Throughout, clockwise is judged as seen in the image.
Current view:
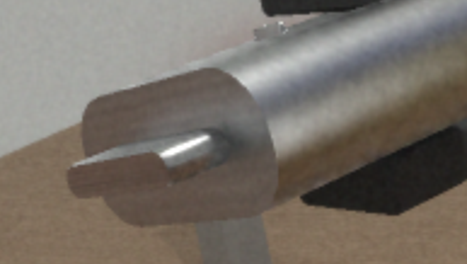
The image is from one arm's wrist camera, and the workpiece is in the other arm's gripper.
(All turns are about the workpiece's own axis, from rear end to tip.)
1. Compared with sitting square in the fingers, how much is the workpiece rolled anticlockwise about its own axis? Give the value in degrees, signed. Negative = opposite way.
9
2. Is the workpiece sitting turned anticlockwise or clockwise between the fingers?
anticlockwise
